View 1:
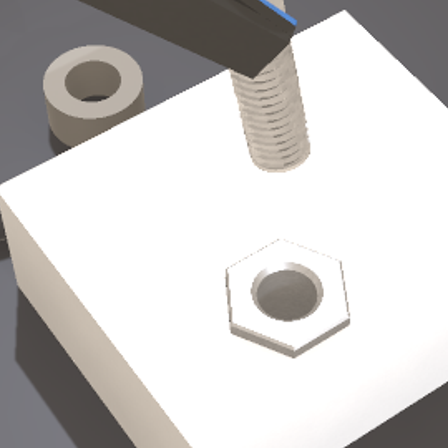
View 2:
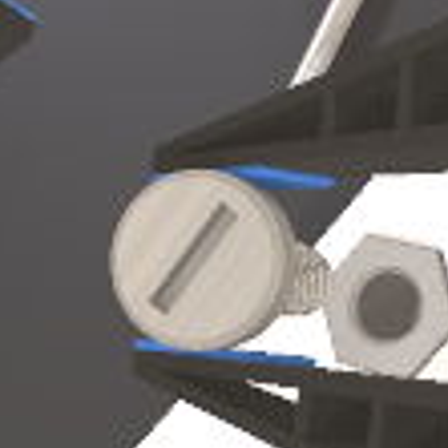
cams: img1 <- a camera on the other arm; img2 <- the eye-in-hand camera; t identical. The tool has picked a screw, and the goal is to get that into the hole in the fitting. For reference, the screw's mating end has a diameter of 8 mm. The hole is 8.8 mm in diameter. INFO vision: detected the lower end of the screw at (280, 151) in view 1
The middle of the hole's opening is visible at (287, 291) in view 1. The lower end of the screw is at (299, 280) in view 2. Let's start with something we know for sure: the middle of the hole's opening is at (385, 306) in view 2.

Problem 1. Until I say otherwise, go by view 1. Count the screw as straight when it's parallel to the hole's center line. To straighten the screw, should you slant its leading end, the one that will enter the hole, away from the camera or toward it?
away
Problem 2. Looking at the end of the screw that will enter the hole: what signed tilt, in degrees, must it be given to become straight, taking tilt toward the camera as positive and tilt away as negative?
-3°
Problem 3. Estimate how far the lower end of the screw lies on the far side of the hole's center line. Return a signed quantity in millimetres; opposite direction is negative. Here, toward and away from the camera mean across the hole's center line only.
-0.9
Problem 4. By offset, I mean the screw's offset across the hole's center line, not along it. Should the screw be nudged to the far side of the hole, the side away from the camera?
Yes
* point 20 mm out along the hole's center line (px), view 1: (291, 205)
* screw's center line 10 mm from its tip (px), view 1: (268, 93)
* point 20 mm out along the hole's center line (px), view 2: (327, 297)
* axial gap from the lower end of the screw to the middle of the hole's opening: 31.9 mm
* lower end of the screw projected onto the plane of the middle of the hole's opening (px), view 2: (397, 297)
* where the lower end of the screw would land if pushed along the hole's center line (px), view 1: (275, 295)
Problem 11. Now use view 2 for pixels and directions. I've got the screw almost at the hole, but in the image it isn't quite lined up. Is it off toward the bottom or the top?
top
